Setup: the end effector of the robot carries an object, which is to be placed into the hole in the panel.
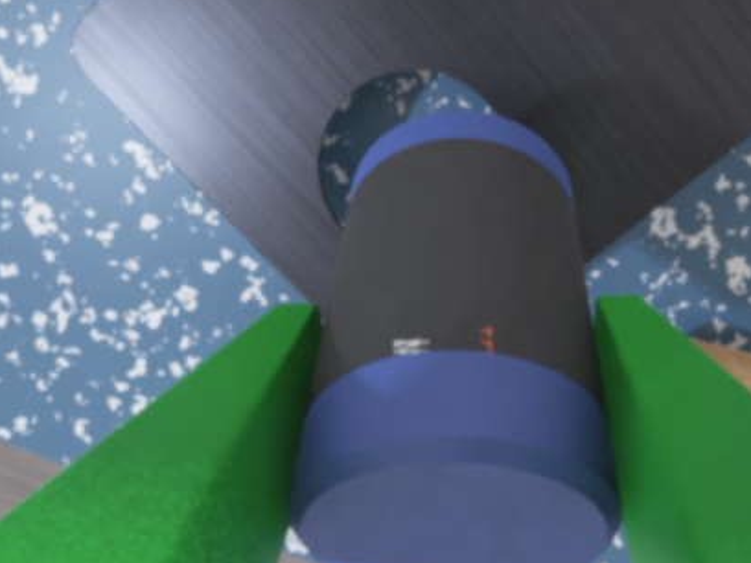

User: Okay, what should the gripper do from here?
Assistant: Swing the object's rear end 26° up in the image, pivoting on its leading end. Move the object 13.2 mm left. Then guide it straight in.
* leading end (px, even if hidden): [461, 200]
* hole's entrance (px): [415, 173]
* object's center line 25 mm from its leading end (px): [459, 291]
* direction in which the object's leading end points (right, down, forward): [0.01, -0.71, 0.70]
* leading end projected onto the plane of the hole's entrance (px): [468, 167]
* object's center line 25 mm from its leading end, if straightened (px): [455, 232]
